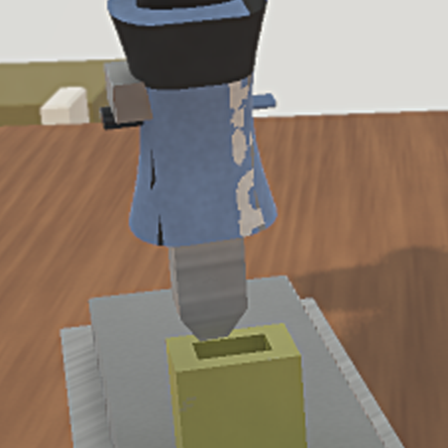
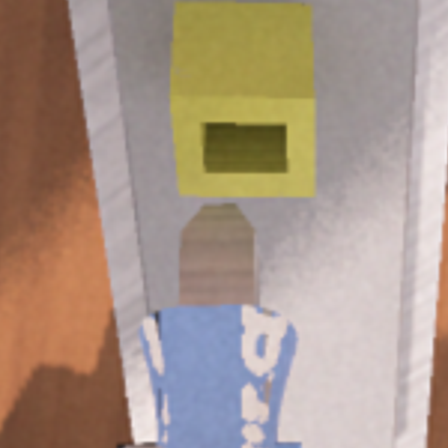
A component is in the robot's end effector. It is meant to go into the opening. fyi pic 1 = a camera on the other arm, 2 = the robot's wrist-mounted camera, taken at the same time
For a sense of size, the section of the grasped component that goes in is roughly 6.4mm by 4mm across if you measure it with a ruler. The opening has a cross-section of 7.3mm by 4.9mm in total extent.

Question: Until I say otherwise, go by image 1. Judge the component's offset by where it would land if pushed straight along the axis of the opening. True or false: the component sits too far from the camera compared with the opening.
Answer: False
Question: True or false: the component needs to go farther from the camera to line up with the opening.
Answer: True
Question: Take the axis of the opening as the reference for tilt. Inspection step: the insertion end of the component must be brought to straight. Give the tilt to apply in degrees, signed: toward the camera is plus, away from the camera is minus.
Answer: 14°
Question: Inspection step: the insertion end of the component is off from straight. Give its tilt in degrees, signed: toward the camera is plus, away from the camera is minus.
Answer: -14°
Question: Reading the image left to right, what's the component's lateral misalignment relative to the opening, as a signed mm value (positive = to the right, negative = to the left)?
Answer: -1.8 mm
